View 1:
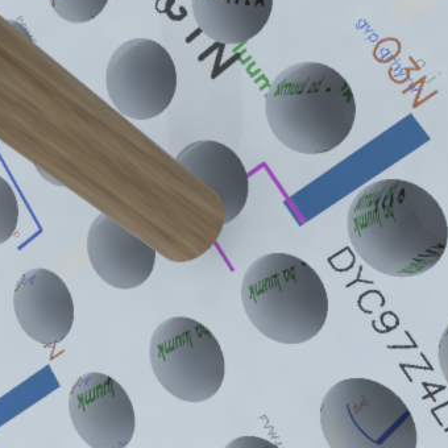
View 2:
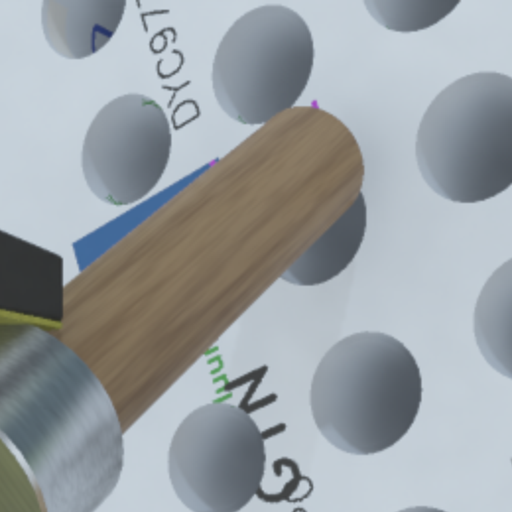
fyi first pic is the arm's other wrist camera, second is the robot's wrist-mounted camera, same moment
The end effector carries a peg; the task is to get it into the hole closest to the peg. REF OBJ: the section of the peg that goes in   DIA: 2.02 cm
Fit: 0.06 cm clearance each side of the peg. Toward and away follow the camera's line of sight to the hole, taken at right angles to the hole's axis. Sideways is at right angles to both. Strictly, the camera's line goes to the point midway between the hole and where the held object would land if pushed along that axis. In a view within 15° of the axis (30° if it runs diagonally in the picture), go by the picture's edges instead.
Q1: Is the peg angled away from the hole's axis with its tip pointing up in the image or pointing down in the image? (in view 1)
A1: down
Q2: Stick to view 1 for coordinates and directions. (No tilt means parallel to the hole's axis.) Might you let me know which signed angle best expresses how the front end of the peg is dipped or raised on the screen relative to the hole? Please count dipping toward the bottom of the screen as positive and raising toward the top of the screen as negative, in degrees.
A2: +34°
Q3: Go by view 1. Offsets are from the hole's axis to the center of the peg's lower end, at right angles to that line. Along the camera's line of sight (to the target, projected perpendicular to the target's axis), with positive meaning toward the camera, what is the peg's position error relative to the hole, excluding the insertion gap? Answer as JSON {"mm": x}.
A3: {"mm": -3.9}
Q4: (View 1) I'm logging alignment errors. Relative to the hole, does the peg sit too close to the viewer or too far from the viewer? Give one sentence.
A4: It sits too far from the viewer.
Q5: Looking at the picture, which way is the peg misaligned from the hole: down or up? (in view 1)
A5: Down
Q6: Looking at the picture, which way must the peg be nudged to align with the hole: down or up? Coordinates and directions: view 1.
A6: Up
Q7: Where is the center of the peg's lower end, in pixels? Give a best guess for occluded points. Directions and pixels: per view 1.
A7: [191, 226]
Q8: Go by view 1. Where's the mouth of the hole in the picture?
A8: [208, 183]
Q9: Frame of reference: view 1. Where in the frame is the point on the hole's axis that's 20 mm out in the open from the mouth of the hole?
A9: [168, 192]
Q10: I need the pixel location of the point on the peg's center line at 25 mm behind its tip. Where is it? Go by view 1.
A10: [131, 179]
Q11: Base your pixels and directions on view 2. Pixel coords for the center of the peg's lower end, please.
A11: [312, 161]
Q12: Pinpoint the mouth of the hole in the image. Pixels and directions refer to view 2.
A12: [312, 225]
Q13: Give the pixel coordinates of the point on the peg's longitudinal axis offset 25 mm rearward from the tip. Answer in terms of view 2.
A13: [250, 216]
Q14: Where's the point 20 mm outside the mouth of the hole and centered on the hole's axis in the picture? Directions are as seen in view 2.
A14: [254, 201]
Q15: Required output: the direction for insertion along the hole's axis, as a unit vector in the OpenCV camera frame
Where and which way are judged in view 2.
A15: [0.57, 0.00, 0.82]
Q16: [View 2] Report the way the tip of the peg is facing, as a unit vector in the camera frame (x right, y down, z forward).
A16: [0.47, -0.55, 0.69]
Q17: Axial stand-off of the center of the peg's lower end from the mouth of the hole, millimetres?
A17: 7.1 mm
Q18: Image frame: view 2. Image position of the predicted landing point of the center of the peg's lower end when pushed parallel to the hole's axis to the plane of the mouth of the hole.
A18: [331, 170]
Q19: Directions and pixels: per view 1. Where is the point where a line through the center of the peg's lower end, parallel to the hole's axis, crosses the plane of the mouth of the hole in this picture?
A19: [205, 222]
